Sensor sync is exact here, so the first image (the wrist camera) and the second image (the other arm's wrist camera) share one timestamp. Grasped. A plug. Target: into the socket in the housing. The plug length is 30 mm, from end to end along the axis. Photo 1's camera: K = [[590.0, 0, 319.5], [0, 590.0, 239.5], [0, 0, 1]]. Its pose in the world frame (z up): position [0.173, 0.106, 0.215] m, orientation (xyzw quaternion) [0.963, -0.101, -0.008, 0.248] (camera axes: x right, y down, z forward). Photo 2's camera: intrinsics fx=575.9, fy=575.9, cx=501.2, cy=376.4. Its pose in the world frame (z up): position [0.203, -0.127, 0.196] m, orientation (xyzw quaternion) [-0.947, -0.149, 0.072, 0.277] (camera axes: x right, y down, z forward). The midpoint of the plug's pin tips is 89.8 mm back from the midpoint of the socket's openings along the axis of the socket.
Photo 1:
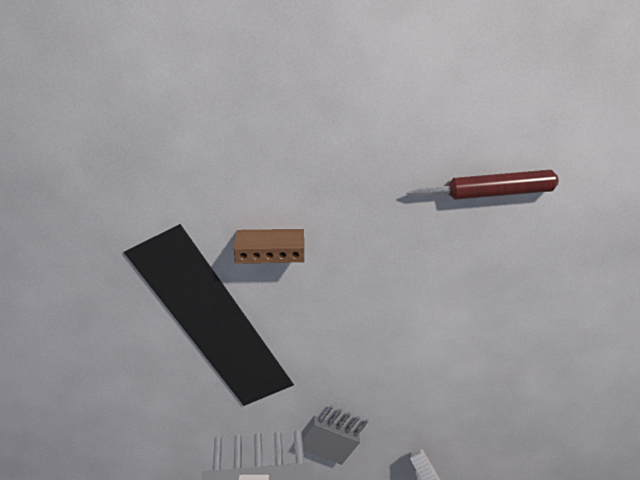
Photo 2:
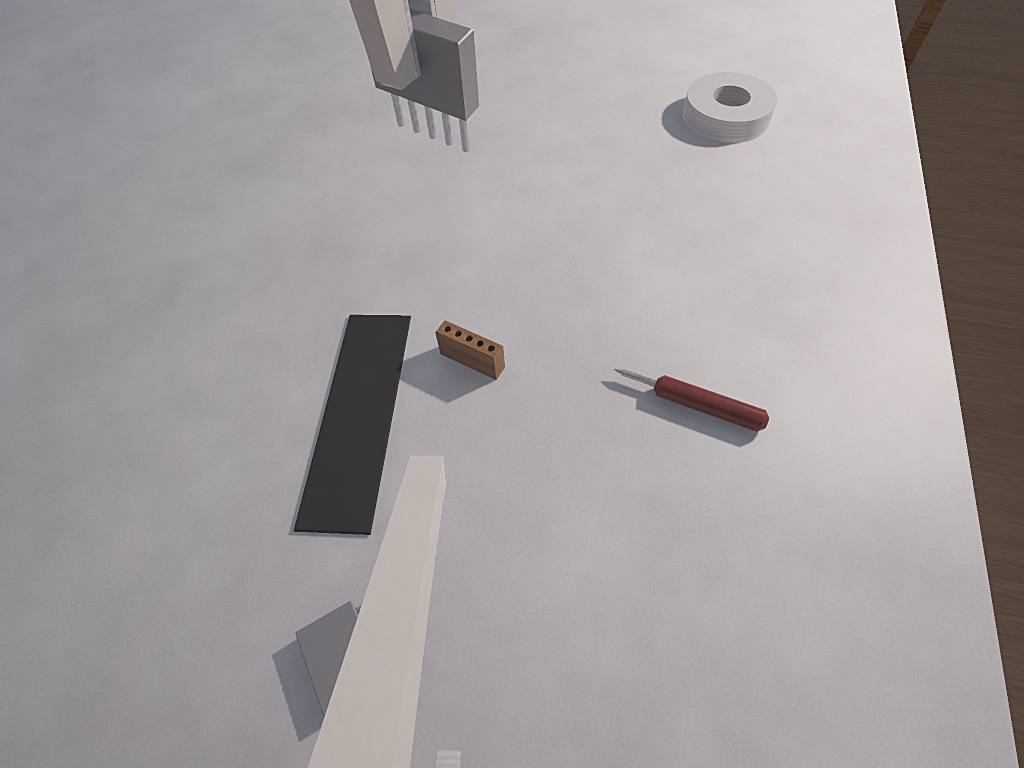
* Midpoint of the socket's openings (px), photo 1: [269, 255]
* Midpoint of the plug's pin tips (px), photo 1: [258, 435]
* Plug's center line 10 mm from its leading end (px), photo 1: [258, 469]
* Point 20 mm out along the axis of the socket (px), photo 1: [267, 283]
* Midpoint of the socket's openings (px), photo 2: [468, 338]
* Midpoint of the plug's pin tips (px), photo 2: [433, 136]
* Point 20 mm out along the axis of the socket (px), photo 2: [463, 305]
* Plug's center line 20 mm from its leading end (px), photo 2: [421, 64]
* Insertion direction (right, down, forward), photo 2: [0.05, 0.55, 0.84]
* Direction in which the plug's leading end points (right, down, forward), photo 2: [0.03, 0.47, 0.88]
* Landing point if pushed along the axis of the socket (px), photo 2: [468, 341]
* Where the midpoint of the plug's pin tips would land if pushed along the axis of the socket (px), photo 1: [271, 258]
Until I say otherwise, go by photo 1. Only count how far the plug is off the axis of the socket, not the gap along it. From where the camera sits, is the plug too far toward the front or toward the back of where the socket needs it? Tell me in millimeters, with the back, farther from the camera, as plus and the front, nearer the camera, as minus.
+1.3 mm
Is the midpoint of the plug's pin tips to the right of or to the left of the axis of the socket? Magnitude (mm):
0.7 mm right
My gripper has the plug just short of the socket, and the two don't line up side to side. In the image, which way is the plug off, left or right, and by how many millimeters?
Right, 0.7 mm
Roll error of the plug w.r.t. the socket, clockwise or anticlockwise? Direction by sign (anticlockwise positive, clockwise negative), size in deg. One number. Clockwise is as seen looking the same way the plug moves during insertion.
0
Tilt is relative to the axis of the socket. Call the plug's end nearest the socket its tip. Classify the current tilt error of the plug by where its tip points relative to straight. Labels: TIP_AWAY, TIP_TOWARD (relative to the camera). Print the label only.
TIP_TOWARD
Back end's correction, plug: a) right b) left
b
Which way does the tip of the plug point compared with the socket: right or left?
Left
